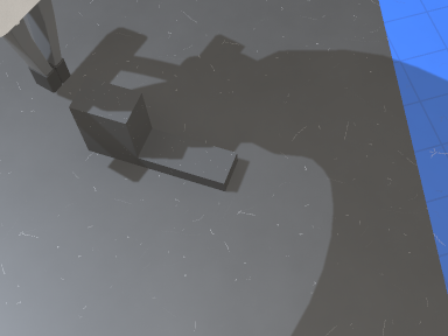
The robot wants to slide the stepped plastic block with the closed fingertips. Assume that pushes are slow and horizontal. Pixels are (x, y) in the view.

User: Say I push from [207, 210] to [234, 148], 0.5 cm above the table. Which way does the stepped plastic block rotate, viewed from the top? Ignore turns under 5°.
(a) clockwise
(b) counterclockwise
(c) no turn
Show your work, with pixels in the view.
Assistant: In the view, it goes mostly up.
The center of mass is at [132, 132]. Projected to the push's height, it's at [137, 144].
The push's line passes right of the center of mass.
Pushing up, right of the center of mass, turns it counterclockwise.
Answer: b
